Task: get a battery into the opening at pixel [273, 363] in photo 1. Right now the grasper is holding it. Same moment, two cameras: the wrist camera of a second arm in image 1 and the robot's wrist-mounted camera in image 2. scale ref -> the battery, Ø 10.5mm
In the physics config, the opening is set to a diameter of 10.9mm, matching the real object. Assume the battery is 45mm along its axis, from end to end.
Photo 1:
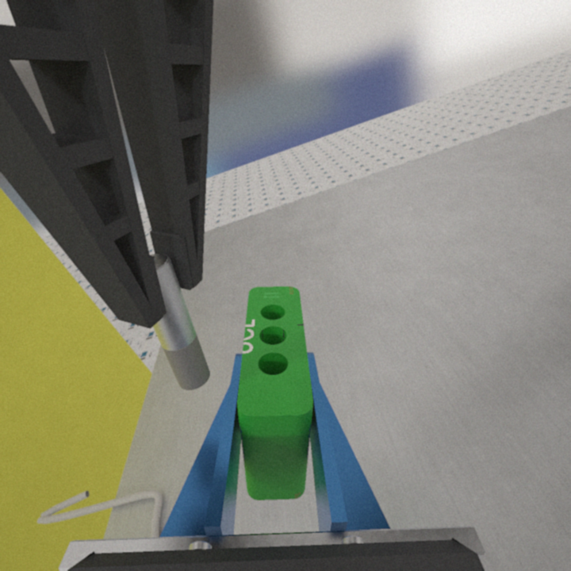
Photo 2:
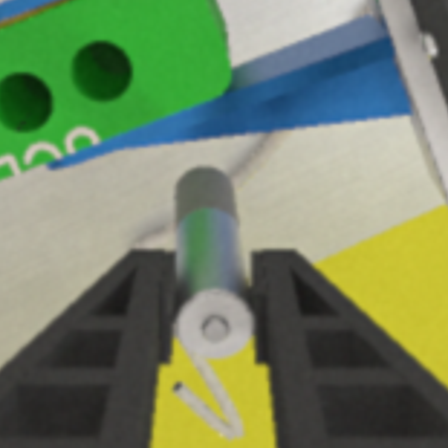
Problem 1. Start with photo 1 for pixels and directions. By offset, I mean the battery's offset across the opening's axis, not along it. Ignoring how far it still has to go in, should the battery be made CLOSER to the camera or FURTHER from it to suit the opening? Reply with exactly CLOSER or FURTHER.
FURTHER
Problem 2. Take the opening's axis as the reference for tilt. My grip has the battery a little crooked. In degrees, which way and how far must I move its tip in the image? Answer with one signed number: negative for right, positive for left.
7°
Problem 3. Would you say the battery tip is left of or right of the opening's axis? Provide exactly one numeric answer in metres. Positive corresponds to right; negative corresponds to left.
-0.0270
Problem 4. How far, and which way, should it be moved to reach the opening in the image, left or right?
27.0 mm right
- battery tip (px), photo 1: [194, 377]
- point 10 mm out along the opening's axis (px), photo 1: [272, 343]
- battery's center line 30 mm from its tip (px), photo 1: [165, 306]
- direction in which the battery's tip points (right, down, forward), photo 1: [0.11, 0.83, 0.55]
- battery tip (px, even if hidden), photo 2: [204, 193]
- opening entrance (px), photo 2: [101, 71]
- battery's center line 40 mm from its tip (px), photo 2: [214, 310]
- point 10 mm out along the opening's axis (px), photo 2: [94, 82]
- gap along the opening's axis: 0.0033 m
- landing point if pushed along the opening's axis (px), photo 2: [204, 187]
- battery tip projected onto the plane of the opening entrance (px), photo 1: [196, 384]
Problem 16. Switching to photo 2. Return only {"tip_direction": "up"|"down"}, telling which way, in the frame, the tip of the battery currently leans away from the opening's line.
{"tip_direction": "up"}
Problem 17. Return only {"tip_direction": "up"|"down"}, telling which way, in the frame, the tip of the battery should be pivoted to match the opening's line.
{"tip_direction": "down"}
